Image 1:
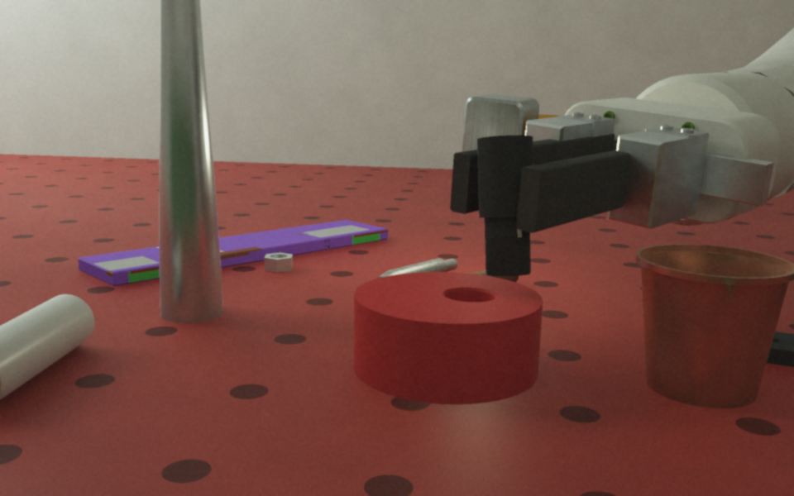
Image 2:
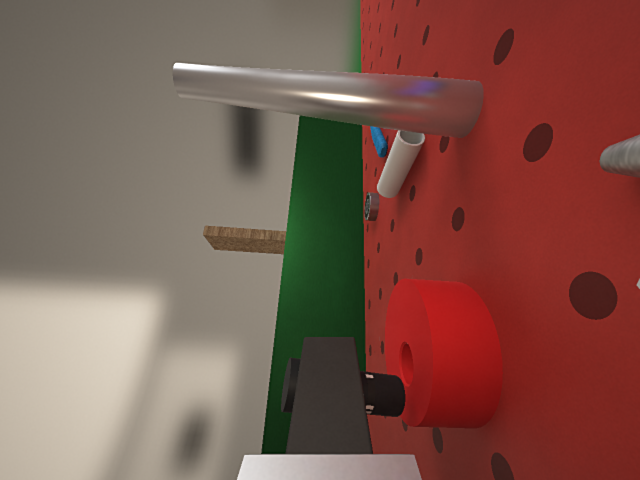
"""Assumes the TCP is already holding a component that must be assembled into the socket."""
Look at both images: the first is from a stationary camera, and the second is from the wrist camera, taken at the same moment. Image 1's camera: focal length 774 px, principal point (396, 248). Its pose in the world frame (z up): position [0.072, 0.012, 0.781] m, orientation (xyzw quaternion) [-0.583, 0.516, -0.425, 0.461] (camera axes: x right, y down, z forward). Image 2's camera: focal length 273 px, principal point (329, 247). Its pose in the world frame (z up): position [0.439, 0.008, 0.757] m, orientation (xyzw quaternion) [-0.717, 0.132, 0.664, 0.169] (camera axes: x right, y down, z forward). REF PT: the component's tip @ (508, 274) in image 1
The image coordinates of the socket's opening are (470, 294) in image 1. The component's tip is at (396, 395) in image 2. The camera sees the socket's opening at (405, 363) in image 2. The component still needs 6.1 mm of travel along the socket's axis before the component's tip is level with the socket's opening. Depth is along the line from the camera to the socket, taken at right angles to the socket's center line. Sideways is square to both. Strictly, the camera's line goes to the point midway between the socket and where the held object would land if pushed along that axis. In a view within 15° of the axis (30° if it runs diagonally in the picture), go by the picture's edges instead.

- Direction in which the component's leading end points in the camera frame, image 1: [0.03, 1.00, 0.04]
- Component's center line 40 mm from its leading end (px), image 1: (505, 151)
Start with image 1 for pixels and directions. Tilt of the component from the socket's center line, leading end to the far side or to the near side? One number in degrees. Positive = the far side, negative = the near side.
-9
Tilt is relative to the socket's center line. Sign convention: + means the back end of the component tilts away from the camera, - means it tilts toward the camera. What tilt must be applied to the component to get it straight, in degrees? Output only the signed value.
-9
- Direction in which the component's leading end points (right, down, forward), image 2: [0.96, 0.20, 0.18]
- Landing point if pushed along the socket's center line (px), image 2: (411, 396)
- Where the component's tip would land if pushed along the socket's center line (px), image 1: (507, 292)
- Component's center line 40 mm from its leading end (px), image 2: (297, 384)
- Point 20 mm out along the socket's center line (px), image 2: (359, 361)
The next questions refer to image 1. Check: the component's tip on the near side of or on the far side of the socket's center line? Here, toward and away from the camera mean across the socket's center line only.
Far side
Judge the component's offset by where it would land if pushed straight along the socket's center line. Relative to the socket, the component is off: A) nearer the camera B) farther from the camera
B
